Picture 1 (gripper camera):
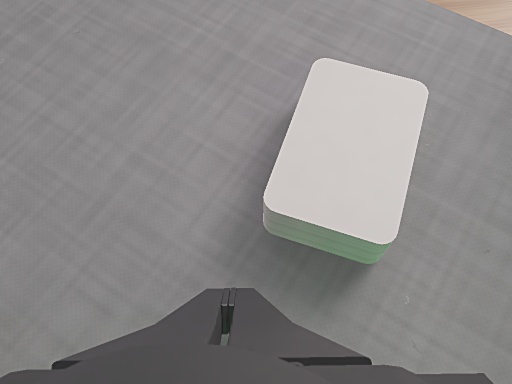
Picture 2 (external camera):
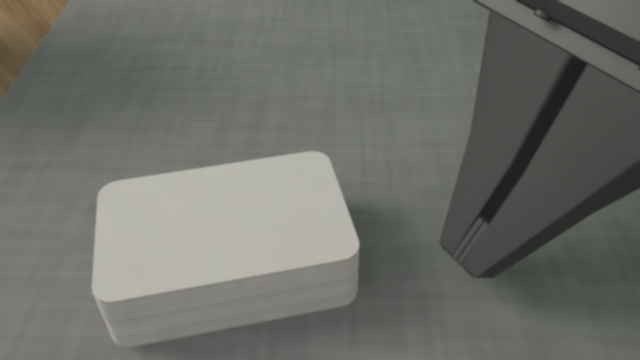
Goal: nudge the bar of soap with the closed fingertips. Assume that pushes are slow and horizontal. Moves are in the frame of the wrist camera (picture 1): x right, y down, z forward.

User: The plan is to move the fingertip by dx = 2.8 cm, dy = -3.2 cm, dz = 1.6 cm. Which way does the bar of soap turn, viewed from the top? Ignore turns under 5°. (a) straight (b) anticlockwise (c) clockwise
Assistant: a
